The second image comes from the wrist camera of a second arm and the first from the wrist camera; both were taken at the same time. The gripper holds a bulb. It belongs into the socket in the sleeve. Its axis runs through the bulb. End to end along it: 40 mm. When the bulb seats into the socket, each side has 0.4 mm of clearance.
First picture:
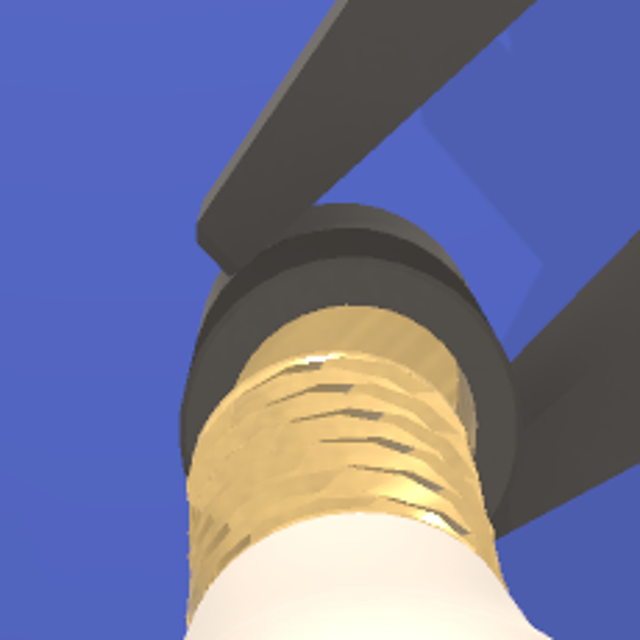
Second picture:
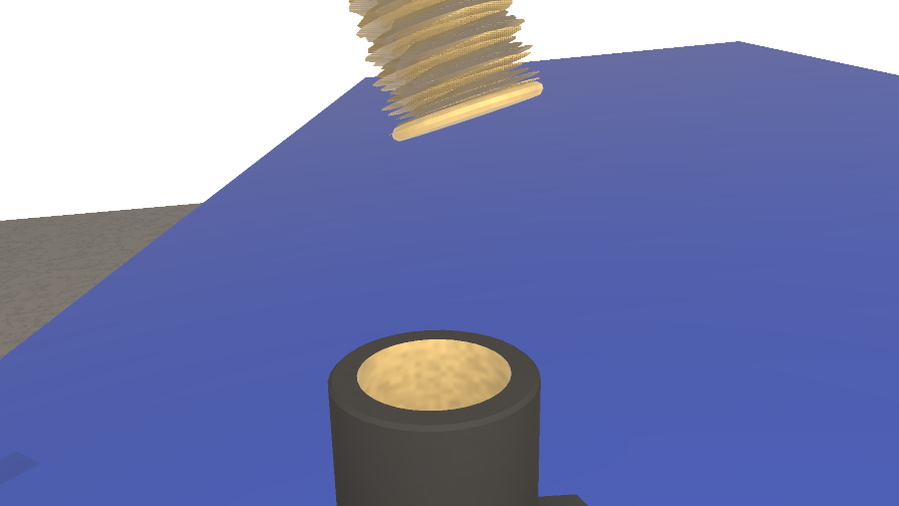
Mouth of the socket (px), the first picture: [351, 430]
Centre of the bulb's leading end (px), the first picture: [331, 470]
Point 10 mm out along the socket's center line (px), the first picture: [357, 469]
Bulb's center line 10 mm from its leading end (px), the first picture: [345, 597]
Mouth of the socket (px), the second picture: [434, 371]
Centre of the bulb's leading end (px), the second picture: [469, 118]
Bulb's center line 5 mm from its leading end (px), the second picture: [450, 61]
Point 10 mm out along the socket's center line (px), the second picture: [431, 274]
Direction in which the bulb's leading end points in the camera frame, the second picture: [0.31, 0.94, 0.13]
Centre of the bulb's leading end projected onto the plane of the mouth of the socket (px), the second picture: [471, 374]
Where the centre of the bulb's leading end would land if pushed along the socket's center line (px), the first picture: [323, 376]
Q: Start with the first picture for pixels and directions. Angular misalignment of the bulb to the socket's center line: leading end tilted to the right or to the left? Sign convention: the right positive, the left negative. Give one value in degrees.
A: -3
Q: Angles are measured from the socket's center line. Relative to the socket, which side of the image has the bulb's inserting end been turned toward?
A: Left
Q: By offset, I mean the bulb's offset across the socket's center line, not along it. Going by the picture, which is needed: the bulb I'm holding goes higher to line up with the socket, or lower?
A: lower
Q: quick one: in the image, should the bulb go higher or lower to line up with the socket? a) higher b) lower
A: b
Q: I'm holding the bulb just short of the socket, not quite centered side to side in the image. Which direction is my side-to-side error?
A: Leftward.
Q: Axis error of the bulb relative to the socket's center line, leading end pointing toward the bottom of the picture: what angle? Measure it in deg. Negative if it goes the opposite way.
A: -20
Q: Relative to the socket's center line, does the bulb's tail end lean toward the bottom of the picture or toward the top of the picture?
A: Down
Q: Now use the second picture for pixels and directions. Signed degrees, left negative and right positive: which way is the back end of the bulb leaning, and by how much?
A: -17°
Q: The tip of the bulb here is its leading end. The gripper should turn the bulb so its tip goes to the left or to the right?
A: So the tip goes to the left.
